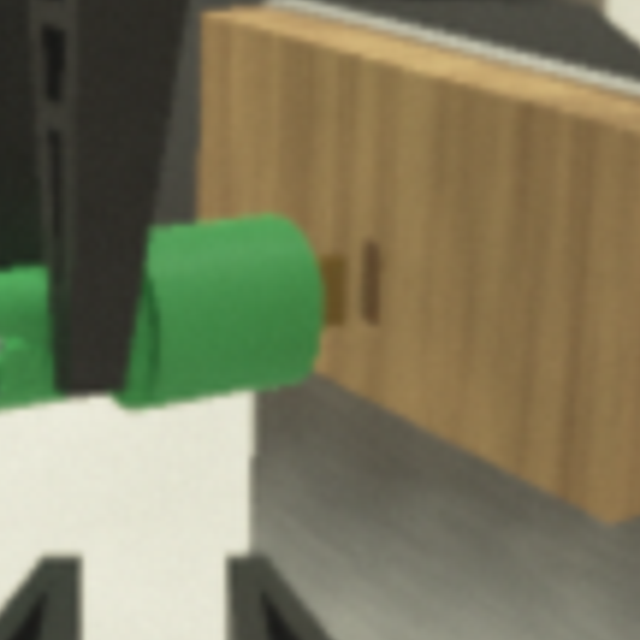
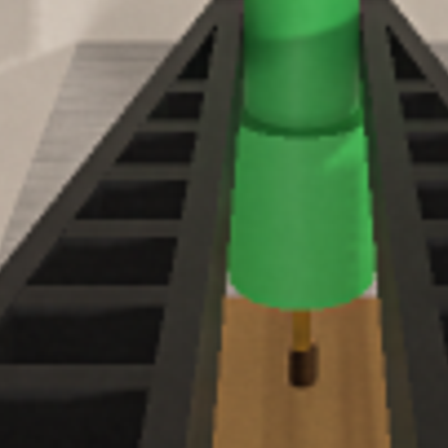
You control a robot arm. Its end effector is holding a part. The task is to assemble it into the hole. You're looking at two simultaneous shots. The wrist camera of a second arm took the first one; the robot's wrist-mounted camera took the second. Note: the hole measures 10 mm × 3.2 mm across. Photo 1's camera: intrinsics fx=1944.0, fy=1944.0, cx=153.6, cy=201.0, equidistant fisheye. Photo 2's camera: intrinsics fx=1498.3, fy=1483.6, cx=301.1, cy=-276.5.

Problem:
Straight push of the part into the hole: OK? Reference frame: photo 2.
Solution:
Yes. It's lined up and straight, so guide it straight in.
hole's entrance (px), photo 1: (369, 284)
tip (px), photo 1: (342, 289)
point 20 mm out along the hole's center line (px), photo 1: (222, 308)
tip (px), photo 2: (301, 330)
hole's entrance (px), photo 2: (301, 360)
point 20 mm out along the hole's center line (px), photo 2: (301, 203)
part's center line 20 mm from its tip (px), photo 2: (301, 172)
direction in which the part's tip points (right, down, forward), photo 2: [0.00, 0.99, 0.17]
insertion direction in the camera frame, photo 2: [0.00, 0.99, 0.17]
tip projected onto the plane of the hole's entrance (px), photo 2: (301, 360)
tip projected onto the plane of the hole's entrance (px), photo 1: (369, 284)
